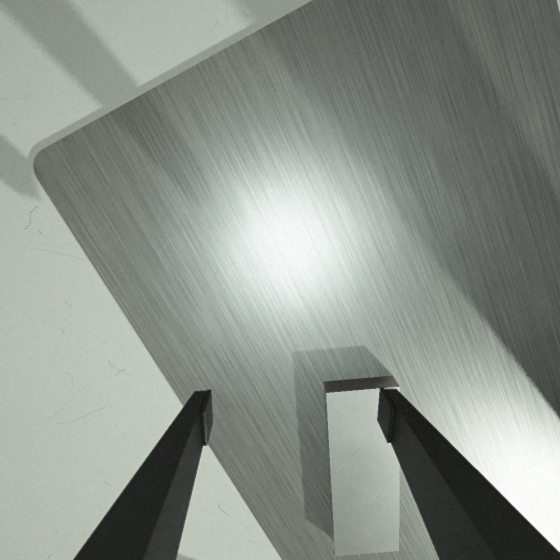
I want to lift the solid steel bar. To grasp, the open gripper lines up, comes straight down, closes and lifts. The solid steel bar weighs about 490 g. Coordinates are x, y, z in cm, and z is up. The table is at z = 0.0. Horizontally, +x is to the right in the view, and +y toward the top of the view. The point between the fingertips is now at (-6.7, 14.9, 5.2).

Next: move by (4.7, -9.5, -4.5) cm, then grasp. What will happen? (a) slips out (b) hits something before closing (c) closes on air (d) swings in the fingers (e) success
e
